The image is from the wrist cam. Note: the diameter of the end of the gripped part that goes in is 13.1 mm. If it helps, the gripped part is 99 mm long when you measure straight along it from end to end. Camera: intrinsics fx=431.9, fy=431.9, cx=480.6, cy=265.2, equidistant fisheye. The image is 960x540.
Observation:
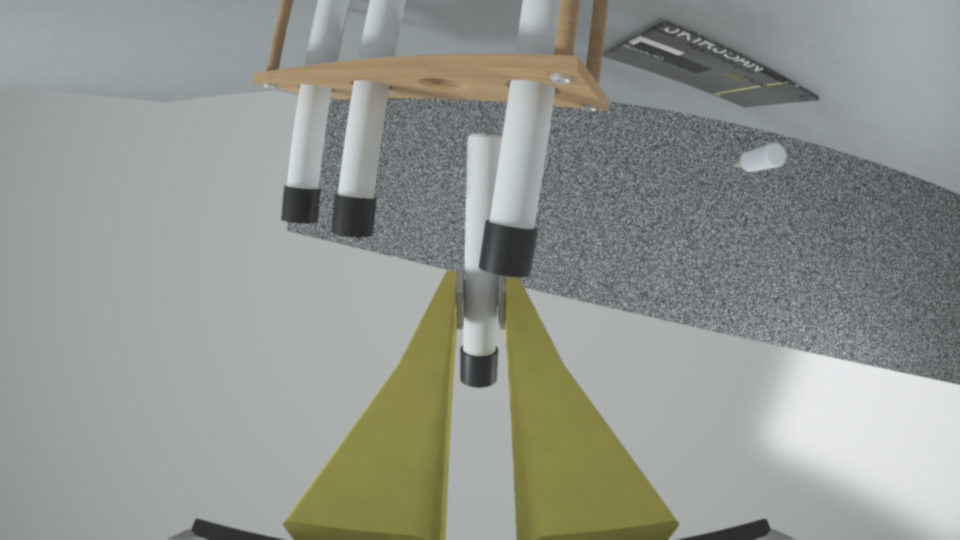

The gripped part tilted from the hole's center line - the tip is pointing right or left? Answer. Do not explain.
left
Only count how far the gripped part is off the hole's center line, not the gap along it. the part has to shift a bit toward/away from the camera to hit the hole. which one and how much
toward, 20.9 mm
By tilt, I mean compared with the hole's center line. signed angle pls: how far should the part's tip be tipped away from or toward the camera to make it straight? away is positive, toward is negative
+1.9°
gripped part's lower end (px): (485,135)
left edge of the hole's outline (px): (420,81)
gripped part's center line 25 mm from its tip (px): (483,201)
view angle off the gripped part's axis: 86.3°
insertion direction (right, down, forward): [0.15, -0.97, -0.19]
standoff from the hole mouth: 12.5 mm
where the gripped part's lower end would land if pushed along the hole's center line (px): (490,102)
